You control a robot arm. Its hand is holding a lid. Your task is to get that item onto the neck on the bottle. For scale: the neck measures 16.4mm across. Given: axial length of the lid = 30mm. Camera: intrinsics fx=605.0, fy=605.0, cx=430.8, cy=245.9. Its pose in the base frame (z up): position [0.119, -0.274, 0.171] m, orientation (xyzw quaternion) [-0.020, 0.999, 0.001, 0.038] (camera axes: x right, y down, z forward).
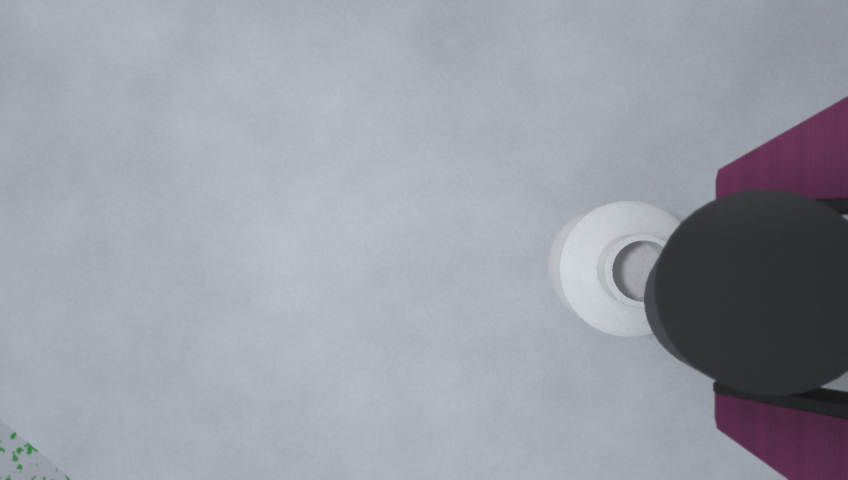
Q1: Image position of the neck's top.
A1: [643, 271]
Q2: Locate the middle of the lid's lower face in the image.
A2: [719, 301]
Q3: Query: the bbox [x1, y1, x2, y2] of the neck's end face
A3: [605, 233, 682, 308]
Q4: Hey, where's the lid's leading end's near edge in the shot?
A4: [644, 288]
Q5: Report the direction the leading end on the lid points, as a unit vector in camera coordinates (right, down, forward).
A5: [0.29, 0.13, 0.95]
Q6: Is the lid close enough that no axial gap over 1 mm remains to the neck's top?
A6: no
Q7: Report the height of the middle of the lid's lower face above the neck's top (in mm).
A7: 40.4
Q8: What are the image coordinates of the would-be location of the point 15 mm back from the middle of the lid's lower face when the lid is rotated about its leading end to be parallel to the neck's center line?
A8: [766, 312]
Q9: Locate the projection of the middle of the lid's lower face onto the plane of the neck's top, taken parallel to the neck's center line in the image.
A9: [645, 284]
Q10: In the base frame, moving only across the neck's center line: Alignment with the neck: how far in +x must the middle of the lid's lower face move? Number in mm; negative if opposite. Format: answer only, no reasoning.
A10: +0.4
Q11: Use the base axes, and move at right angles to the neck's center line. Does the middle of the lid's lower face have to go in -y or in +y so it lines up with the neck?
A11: -y
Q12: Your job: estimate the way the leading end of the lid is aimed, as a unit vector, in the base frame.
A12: [-0.23, 0.12, -0.97]
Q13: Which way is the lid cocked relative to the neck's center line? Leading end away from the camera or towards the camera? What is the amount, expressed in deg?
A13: 14.0° away
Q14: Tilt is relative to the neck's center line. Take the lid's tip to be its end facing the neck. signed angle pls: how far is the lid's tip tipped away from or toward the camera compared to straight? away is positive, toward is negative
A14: +14.0°
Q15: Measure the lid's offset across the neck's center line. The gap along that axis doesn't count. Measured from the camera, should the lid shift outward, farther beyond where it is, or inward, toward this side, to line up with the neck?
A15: Inward
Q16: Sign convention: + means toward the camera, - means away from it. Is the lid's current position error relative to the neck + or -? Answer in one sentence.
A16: The error is -.
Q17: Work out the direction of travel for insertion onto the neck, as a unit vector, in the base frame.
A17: [0.00, 0.00, -1.00]
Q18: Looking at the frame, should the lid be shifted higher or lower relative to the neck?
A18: Higher
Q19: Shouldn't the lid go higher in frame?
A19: Yes
